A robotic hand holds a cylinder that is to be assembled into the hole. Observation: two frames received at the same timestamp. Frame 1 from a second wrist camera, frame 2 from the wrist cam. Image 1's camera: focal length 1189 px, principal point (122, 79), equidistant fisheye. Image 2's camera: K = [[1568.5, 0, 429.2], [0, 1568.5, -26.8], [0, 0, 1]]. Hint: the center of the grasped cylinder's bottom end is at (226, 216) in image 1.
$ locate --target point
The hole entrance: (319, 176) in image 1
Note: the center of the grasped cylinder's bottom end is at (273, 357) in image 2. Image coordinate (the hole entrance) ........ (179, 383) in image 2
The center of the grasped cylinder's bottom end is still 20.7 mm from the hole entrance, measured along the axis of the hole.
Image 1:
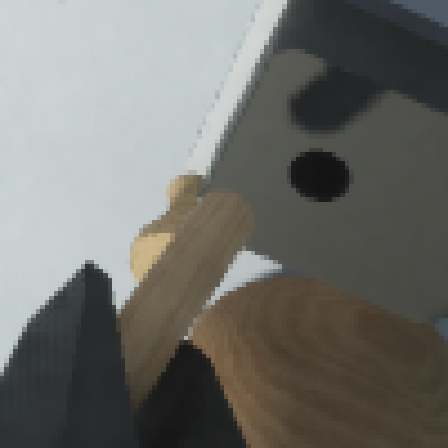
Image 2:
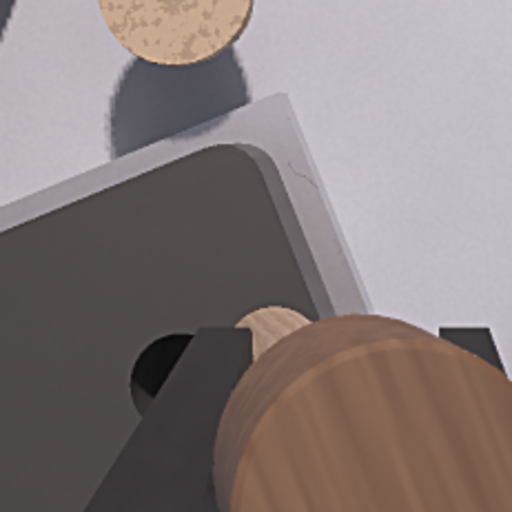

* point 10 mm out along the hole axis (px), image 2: (166, 397)
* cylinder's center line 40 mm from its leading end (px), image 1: (132, 353)

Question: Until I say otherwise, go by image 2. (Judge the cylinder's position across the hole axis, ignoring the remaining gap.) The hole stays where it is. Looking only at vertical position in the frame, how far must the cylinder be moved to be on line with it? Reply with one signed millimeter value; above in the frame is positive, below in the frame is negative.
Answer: -6 mm

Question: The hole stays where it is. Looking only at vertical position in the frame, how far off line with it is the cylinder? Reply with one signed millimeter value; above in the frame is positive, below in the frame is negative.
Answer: +6 mm
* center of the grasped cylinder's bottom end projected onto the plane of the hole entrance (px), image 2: (289, 333)
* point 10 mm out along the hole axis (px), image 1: (311, 209)
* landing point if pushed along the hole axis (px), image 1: (248, 147)

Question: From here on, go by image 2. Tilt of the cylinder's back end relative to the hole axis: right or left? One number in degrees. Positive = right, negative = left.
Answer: 11

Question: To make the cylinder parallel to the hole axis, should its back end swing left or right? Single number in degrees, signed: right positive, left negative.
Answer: -11

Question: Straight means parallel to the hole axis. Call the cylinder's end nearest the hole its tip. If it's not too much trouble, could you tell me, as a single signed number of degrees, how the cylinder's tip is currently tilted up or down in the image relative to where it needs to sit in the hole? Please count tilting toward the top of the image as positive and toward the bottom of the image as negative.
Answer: -2°

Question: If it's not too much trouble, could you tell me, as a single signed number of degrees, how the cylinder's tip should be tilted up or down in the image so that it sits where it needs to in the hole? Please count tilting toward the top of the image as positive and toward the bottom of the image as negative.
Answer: +2°
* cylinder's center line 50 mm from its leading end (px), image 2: (329, 425)
